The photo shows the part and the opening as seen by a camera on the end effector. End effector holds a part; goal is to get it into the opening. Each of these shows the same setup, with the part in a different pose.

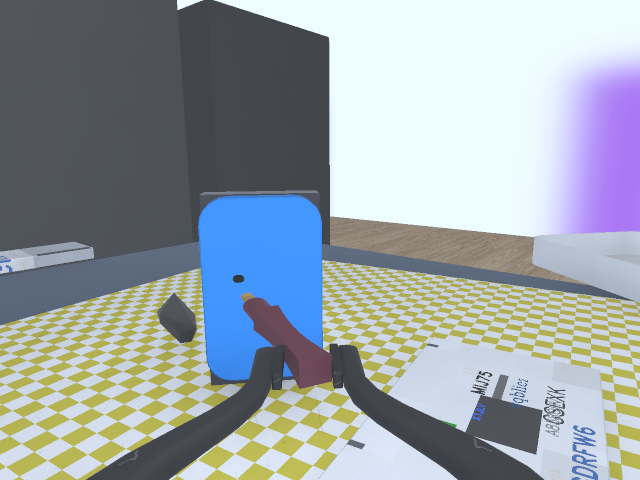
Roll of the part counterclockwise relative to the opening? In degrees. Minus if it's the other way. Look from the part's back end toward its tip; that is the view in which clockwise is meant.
0
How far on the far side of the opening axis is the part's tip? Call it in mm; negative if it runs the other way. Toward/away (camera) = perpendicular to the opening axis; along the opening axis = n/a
1.9
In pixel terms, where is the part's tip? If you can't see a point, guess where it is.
x=246, y=296

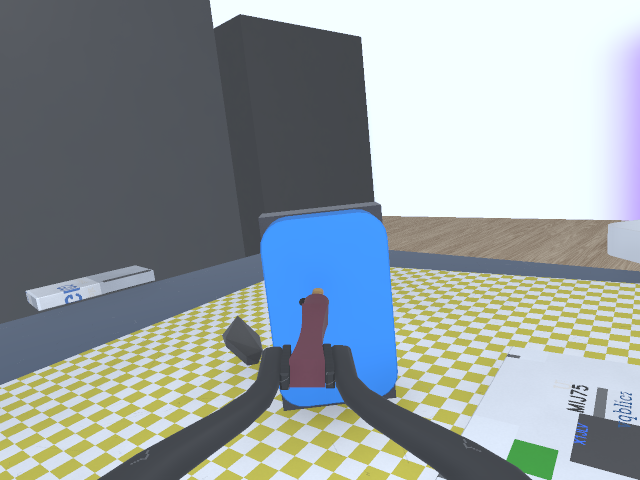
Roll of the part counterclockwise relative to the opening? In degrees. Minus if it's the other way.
-5
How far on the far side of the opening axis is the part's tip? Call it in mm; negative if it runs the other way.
-4.8
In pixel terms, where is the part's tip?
x=318, y=291

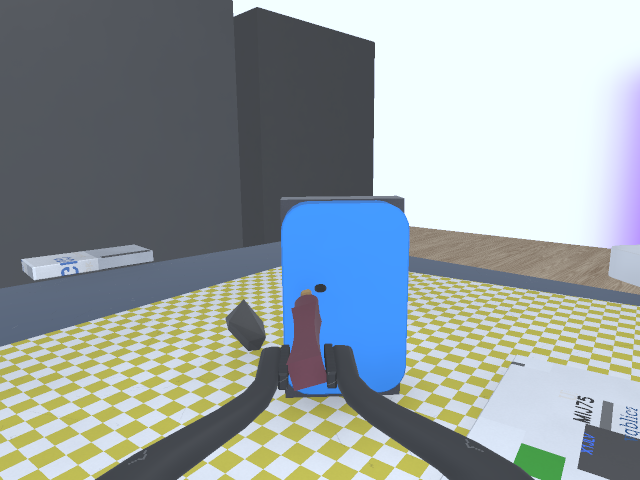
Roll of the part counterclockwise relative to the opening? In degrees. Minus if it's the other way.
15
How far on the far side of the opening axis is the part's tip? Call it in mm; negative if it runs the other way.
1.2
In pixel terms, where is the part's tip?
x=306, y=293

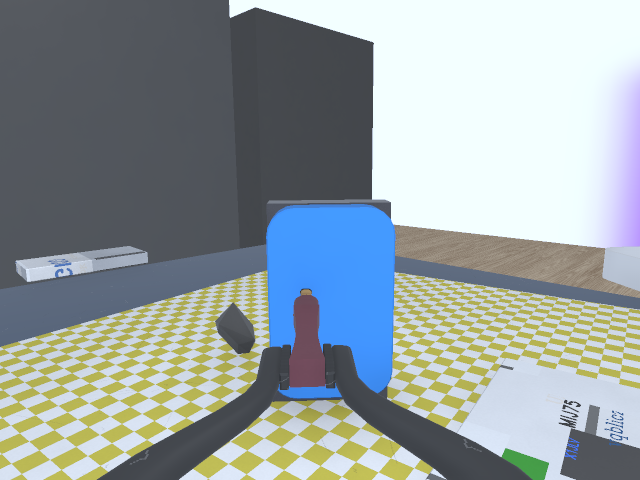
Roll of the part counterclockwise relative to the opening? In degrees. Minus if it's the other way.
0
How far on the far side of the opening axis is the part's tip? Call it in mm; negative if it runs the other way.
0.0
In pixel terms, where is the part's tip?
x=306, y=293

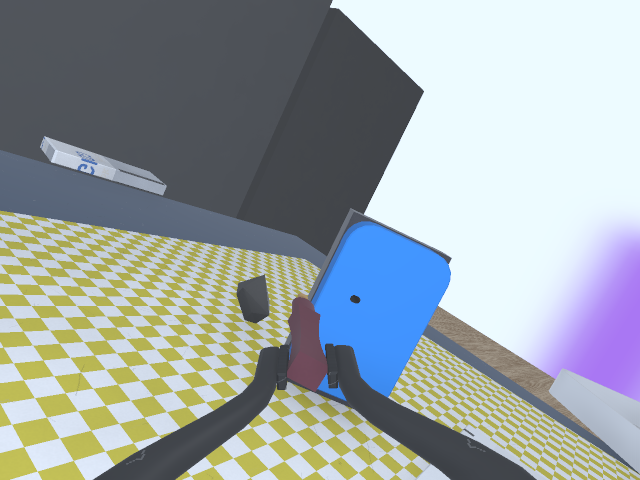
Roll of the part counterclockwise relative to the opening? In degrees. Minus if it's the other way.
-5
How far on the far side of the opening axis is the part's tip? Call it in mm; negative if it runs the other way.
-11.5
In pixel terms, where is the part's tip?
x=302, y=297

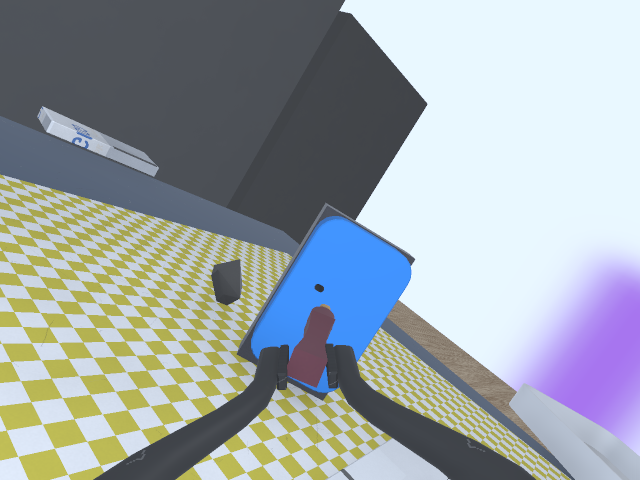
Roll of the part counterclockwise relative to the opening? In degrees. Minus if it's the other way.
10
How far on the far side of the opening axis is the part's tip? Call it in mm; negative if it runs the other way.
-0.9
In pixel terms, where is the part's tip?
x=325, y=307
